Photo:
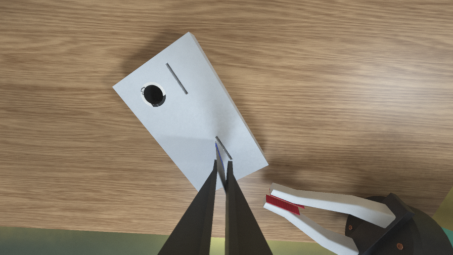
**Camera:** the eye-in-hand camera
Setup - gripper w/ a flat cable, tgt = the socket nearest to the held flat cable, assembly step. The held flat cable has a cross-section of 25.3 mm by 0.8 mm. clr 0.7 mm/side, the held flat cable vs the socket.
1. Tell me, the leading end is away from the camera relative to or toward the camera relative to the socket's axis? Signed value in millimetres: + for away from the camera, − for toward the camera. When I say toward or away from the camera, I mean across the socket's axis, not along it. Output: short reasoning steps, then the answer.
Leading end at (219, 153), socket at (224, 148)
Gap along the axis ≈ 2.1 mm
Pushed straight in, it lands at (219, 152)
Its miss has a component of 4.1 px away from the camera
Scale that way ≈ 0.99 px/mm
Offset = 4.1 / 0.99 = 4.1 mm
Final answer: 4.1
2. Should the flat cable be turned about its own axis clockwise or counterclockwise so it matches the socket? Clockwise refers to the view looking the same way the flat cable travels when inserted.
counterclockwise
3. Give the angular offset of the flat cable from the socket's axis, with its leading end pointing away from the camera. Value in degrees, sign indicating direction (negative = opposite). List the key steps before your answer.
Leading end at (219, 153)
30 mm back along its center line: (221, 173)
If it were straight, that would be at (218, 174)
The difference has a component of 0.6 px toward the camera
At about 1.14 px/mm, that's 0.6 / 1.14 = 0.5 mm
Its rear end leans asin(0.5 / 30) = 1° that way, so its leading end points away from the camera
Final answer: 1
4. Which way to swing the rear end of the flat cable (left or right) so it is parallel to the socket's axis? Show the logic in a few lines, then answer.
Leading end at (219, 153)
30 mm back along its center line: (221, 173)
If it were straight, that would be at (218, 174)
The difference has a component of 3.8 px right
At about 1.37 px/mm, that's 3.8 / 1.37 = 2.8 mm
Its rear end leans asin(2.8 / 30) = 5° that way, so its leading end points left
Final answer: left
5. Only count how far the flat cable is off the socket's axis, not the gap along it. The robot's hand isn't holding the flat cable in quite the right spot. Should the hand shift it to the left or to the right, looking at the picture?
It should shift it to the right.
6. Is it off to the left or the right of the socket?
left
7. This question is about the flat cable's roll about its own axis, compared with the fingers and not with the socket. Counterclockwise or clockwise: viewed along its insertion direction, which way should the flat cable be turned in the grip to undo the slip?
It should be turned clockwise in the grip.
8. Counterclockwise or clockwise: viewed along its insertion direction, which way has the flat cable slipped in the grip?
It has slipped counterclockwise in the grip.
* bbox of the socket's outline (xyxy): [215, 136, 232, 160]
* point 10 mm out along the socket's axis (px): (223, 154)
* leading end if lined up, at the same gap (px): (223, 149)
